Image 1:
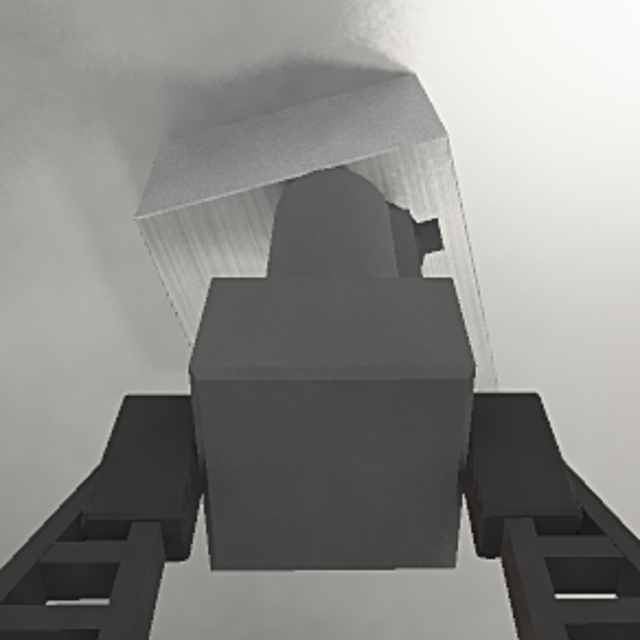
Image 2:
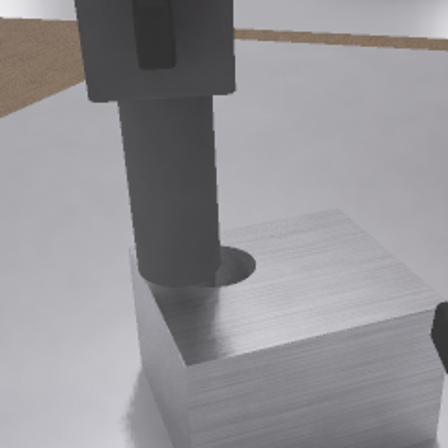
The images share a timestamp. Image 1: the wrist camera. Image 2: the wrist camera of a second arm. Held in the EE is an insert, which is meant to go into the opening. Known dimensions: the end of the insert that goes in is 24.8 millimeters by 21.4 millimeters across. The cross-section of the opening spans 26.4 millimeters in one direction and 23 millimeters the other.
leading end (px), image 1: (332, 223)
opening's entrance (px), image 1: (367, 253)
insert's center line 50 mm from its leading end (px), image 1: (332, 376)
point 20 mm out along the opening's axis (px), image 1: (377, 303)
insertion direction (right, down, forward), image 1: [-0.08, -0.52, 0.85]
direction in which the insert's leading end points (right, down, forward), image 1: [-0.02, -0.51, 0.86]
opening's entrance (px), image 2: (213, 265)
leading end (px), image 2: (179, 263)
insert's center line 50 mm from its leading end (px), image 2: (162, 73)
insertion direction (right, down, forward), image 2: [0.04, 0.89, 0.46]
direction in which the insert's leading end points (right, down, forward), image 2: [0.04, 0.86, 0.51]
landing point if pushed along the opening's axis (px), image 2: (180, 281)
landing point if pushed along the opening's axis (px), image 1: (330, 211)
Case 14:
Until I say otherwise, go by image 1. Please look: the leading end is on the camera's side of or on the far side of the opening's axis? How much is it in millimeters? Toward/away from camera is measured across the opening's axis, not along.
camera's side, 10 mm
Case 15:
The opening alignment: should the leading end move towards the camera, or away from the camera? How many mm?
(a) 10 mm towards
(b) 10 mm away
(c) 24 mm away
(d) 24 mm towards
b
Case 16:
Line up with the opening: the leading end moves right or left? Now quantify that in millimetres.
right, 6 mm
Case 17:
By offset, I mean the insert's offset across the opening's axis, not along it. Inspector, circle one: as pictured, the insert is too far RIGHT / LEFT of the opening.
Left
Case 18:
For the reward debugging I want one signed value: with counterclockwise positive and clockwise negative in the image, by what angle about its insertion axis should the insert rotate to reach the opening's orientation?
15°
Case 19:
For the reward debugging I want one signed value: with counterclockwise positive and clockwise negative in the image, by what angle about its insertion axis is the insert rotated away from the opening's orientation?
-15°
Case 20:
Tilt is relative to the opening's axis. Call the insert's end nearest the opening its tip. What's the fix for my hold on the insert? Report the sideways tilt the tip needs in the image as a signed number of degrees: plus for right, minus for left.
-3°
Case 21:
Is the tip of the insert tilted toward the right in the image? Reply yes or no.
yes
